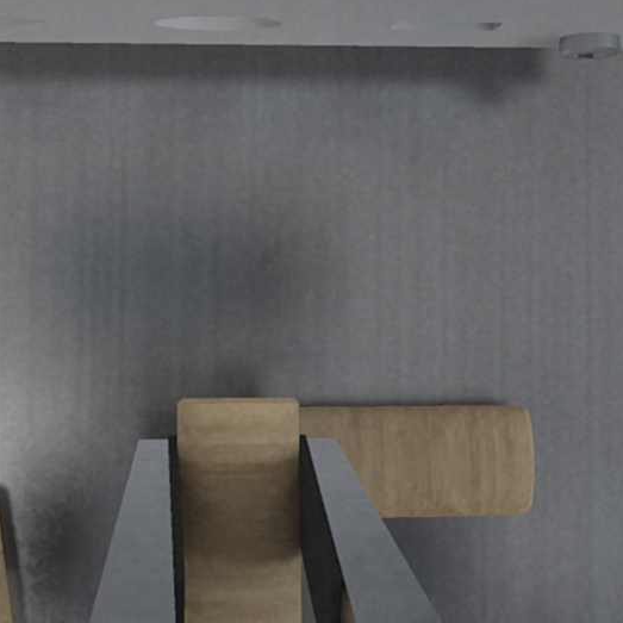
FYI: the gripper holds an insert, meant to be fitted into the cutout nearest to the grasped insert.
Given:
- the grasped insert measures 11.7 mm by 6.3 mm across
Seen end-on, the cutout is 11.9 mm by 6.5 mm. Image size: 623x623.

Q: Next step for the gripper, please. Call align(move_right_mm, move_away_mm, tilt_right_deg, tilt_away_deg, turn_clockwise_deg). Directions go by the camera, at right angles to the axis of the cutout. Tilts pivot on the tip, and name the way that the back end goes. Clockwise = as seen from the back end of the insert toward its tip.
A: align(-1.8, -7.1, 0, 5, 0)
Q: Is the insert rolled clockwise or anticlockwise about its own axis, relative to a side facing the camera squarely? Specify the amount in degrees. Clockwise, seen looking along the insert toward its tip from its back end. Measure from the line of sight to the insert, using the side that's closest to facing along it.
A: 4.3 degrees clockwise
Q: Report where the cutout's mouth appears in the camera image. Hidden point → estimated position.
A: (218, 23)
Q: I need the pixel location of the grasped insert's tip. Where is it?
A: (238, 398)
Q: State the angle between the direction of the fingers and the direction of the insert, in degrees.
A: 64.5
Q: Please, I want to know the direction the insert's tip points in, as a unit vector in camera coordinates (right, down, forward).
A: [0.00, -0.99, 0.15]
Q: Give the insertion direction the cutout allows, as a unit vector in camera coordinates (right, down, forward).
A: [0.00, -1.00, 0.07]
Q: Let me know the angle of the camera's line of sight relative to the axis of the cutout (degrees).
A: 78.8
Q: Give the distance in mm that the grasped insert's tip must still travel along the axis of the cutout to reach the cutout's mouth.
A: 35 mm
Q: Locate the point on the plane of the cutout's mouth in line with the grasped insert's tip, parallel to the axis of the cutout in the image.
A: (237, 37)
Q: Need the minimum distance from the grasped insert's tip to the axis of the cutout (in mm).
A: 7
